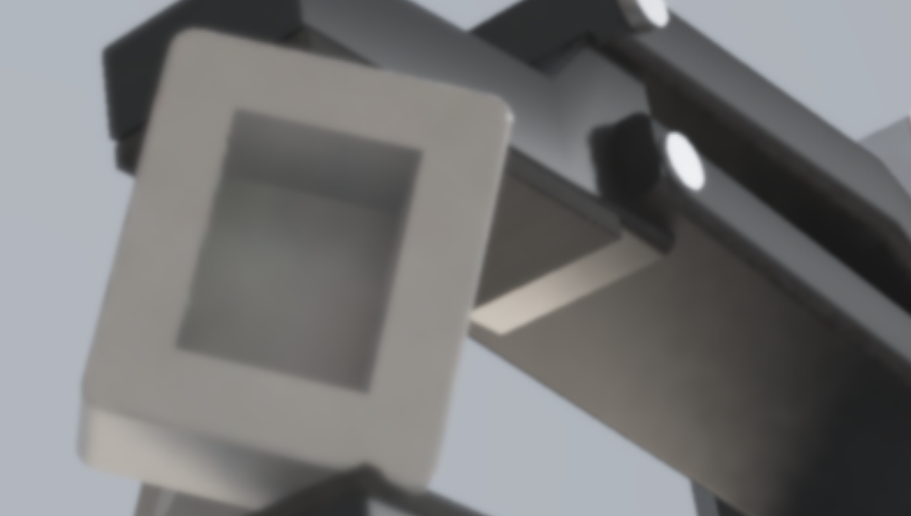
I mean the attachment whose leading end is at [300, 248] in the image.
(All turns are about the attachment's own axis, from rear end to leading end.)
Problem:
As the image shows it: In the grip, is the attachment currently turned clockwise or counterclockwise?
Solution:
Clockwise
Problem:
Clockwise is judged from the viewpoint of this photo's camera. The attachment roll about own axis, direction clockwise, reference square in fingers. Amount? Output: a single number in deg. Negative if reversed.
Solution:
18
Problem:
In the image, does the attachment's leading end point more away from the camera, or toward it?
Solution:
Toward
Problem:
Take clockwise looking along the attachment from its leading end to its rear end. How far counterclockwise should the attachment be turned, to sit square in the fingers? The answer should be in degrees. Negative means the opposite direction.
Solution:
18
